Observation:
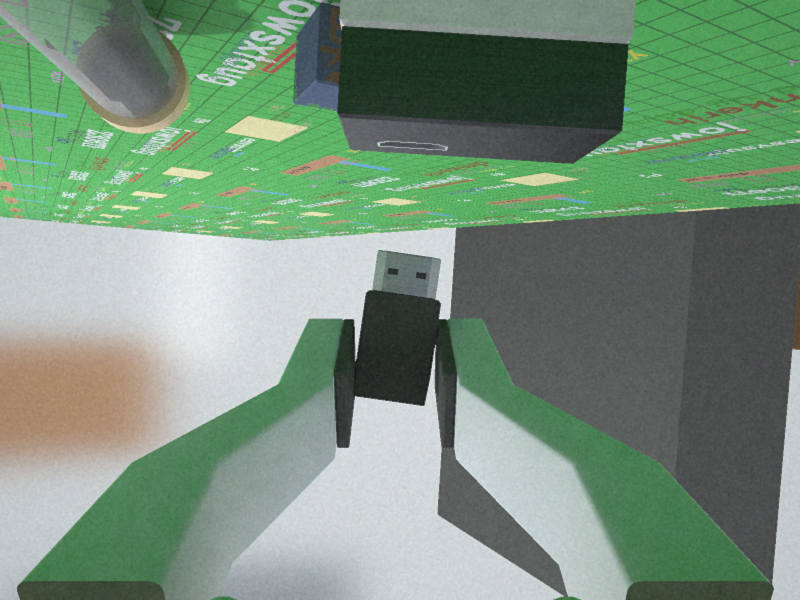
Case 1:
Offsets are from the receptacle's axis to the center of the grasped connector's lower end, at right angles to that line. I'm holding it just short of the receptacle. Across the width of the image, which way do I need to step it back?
To the left.
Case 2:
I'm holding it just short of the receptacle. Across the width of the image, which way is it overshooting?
To the right.
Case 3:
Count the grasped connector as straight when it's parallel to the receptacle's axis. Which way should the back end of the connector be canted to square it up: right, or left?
It should be canted right.
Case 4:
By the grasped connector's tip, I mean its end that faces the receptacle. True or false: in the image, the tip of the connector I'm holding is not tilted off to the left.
True
